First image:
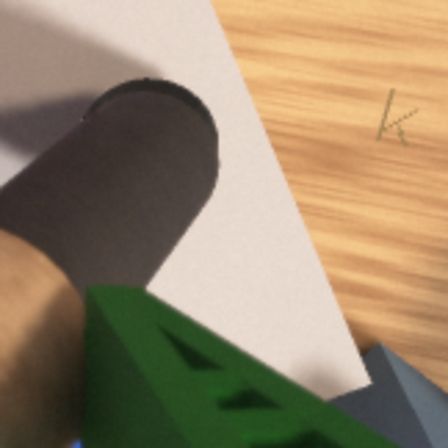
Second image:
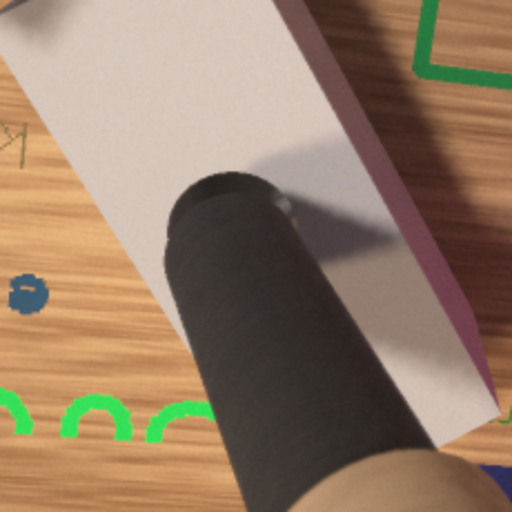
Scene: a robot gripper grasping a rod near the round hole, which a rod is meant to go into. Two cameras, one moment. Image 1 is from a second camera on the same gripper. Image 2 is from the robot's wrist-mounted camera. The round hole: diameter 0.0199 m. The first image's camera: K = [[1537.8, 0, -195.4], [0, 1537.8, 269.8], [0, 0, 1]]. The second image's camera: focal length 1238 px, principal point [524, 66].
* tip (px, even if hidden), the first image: [148, 159]
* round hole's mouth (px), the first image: [146, 147]
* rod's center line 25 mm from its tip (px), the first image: [106, 204]
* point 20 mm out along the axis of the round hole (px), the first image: [152, 183]
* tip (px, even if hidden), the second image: [229, 250]
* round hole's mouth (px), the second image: [232, 232]
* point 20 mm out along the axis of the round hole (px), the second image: [223, 283]
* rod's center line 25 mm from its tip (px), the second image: [263, 319]
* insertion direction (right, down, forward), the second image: [-0.16, -0.24, 0.96]
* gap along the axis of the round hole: 7.4 mm
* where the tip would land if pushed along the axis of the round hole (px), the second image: [232, 232]
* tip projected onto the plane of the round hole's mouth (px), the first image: [146, 146]
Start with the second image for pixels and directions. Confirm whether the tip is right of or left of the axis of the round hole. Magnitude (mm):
0.0 mm
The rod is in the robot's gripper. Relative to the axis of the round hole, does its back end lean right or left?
right
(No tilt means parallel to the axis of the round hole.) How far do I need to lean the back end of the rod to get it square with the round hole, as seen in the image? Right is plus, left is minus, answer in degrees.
-14°
